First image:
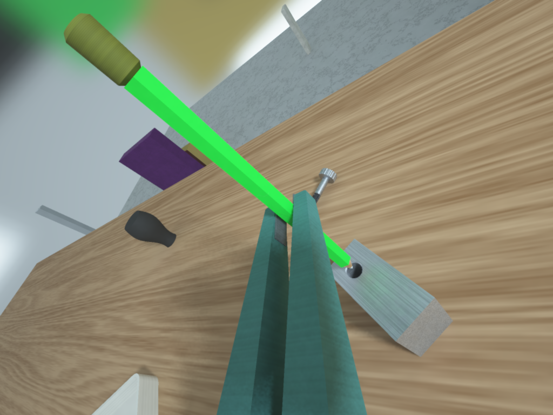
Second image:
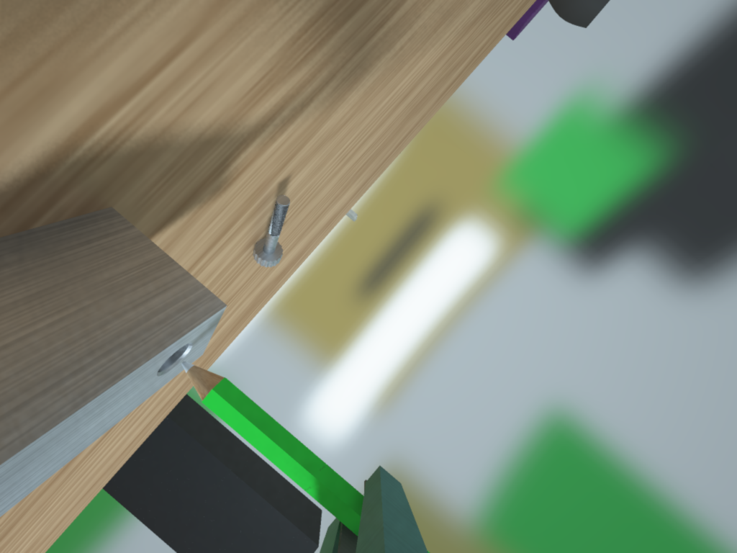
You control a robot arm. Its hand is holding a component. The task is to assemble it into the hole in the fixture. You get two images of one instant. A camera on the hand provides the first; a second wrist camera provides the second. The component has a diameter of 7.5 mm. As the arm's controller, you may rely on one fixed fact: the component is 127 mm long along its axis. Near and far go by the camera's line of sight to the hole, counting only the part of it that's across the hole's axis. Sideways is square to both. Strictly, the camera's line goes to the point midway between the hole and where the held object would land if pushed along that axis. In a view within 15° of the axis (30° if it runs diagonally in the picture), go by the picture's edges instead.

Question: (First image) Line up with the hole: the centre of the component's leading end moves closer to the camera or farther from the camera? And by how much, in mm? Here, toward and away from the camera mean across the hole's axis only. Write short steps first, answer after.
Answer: The first image: leading end at [352, 267], hole at [353, 269]
The second image: leading end at [182, 362], hole at [175, 359]
Let g be the gap along the axis, d the offset away from the first image's camera, and s the offset downward in the first image
s ≈ -0.2 mm
In the first image it looks 1.3 mm out along the axis: 0.53 g + 0.85 d = 1.3
In the second image it looks 1.6 mm out along the axis: 0.97 g + 0.11 d - 0.22 s = 1.6
Solving: g = 1.5 mm, d = 0.6 mm
Answer: closer, 0.6 mm
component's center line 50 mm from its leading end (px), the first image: [293, 217]
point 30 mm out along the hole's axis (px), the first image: [323, 243]
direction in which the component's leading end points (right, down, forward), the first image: [0.61, 0.52, 0.60]
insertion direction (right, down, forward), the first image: [0.61, 0.52, 0.60]
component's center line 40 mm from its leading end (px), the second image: [320, 480]
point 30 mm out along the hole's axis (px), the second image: [279, 448]
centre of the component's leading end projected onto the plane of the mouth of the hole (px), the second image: [177, 358]
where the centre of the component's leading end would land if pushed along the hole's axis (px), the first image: [353, 268]
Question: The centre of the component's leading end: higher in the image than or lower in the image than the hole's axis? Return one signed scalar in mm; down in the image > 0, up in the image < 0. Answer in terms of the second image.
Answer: -0.4
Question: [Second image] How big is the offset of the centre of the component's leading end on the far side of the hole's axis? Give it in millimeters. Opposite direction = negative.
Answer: 0.5
